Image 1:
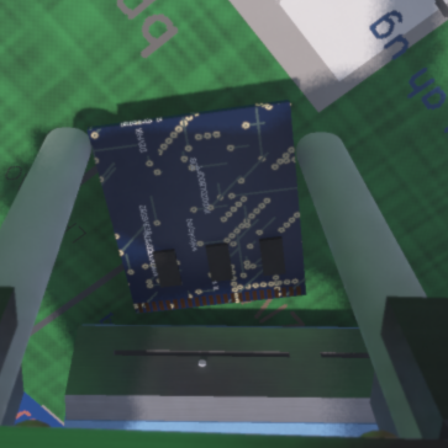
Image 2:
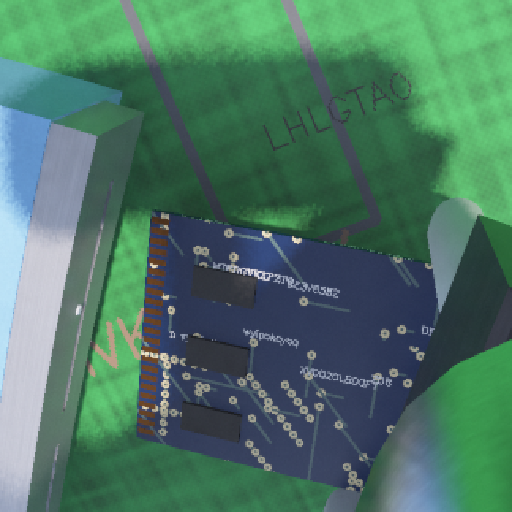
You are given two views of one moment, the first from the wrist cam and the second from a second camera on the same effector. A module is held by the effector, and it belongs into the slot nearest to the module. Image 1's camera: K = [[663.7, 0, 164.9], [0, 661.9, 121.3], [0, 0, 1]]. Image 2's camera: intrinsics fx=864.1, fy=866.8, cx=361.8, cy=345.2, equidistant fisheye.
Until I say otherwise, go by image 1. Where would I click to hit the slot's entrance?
(201, 353)
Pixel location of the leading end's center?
(220, 302)
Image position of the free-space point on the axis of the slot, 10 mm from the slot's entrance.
(202, 323)
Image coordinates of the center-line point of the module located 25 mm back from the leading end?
(208, 234)
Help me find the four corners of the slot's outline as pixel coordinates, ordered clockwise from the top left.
(113, 349), (289, 351), (290, 357), (113, 355)
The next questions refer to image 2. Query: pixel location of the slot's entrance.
(84, 302)
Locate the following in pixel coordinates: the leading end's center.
(143, 328)
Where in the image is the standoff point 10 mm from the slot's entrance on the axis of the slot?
(134, 318)
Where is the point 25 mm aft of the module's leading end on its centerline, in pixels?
(263, 355)
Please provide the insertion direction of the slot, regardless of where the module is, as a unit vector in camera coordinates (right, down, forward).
[-0.95, -0.31, -0.09]
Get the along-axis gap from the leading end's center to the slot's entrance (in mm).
10.7
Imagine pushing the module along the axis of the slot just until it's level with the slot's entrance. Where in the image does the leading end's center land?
(93, 311)
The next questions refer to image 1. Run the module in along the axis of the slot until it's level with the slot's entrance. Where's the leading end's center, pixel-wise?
(218, 333)
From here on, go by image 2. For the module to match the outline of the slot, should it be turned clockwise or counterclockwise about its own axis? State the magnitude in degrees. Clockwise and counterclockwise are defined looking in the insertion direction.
1° counterclockwise
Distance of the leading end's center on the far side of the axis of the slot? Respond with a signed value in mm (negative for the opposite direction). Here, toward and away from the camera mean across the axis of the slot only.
9.7
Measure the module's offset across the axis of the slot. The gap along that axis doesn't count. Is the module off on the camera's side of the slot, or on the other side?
the other side
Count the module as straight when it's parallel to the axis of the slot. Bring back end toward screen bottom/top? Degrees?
Toward screen bottom, 5°
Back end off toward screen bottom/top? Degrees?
Toward screen top, 5°
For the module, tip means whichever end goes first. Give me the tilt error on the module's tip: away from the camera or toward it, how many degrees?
Away from the camera, 12°
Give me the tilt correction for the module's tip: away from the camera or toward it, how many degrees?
Toward the camera, 12°
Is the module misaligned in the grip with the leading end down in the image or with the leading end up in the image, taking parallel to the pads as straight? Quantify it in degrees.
10° down
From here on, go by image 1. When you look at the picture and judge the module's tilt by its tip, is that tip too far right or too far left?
The tip is too far right.
